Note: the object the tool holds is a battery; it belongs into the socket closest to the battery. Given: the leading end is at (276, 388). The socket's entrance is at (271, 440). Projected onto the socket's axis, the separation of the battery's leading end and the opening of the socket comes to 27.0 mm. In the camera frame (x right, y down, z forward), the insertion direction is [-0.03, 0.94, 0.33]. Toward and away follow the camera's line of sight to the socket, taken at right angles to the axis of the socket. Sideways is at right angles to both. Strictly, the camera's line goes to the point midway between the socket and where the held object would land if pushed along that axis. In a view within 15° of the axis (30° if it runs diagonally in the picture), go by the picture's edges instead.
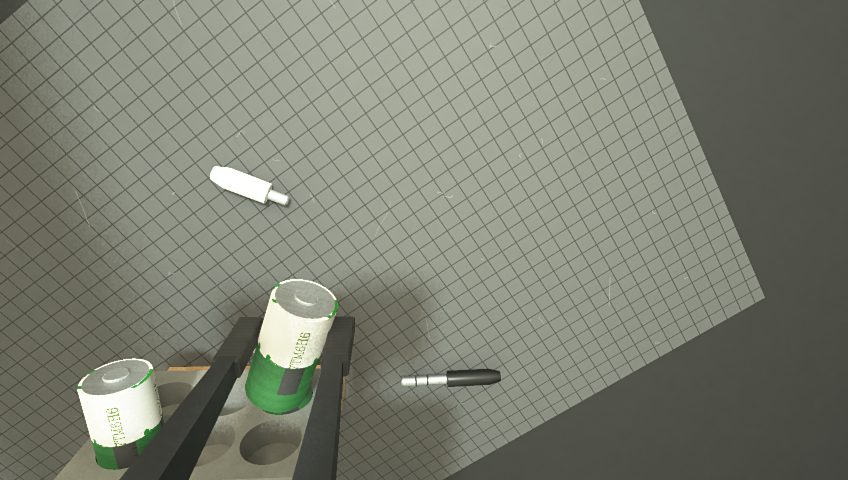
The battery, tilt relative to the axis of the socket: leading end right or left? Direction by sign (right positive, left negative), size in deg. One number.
-16
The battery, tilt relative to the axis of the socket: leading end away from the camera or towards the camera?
Away
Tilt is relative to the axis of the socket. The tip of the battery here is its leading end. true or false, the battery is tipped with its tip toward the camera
false
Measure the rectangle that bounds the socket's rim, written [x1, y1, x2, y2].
[239, 419, 301, 464]
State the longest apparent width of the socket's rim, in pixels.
65 px
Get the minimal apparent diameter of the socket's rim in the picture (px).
42 px
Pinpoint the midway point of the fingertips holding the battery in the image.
(298, 324)
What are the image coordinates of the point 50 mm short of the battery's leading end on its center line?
(305, 298)
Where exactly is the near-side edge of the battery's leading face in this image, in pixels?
(277, 413)
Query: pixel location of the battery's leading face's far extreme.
(275, 366)
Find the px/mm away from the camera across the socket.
1.6
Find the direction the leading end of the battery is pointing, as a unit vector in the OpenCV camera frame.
[-0.37, 0.84, 0.41]
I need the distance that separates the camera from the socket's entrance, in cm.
22.9 cm
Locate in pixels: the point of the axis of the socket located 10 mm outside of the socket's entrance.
(269, 423)
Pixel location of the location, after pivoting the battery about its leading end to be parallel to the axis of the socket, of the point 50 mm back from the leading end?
(266, 284)
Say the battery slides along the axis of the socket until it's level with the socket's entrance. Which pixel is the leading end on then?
(281, 437)
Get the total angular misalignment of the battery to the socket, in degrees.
21 deg
